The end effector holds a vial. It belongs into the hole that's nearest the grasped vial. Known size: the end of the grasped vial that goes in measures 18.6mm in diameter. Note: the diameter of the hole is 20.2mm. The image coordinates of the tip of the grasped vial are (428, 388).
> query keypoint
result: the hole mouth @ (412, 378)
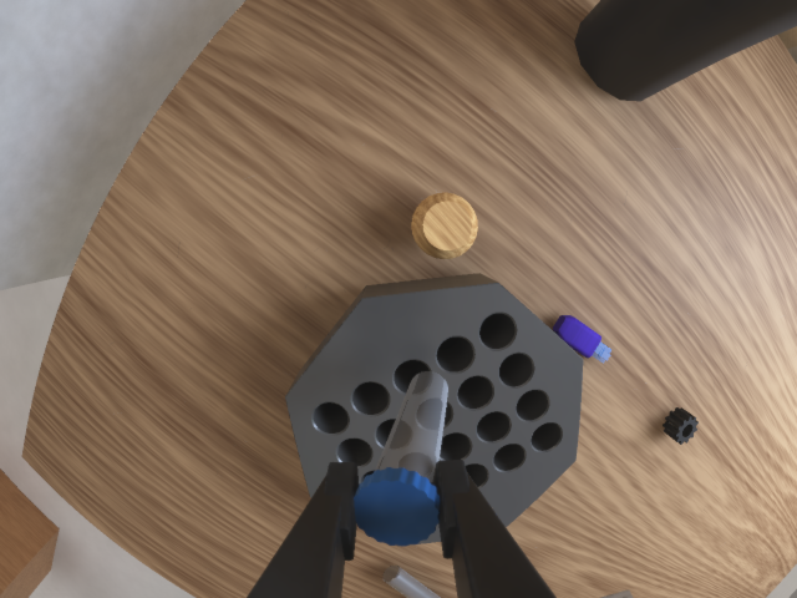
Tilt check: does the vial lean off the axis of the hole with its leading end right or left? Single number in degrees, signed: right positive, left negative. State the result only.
10.6
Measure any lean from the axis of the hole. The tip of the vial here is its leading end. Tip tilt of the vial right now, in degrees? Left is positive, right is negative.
-10.6°
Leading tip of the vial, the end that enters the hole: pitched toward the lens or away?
Away
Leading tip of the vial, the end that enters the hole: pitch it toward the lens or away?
Toward the lens
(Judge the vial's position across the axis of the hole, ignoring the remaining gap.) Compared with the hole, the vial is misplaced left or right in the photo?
Right
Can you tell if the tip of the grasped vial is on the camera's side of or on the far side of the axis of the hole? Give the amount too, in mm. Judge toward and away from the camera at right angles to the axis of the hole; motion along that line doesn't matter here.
Camera's side, 3 mm
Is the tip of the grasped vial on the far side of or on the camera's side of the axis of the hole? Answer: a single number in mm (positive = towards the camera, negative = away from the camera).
3
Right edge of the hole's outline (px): (430, 373)
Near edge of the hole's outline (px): (408, 361)
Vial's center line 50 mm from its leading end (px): (416, 437)
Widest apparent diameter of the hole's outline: 37 px
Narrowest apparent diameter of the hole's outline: 34 px
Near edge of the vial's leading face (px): (425, 372)
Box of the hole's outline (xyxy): [394, 360, 430, 394]
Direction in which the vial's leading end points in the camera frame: [0.16, -0.14, 0.98]
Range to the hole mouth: 21.6 cm
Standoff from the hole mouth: 26 mm
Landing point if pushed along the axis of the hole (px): (423, 369)
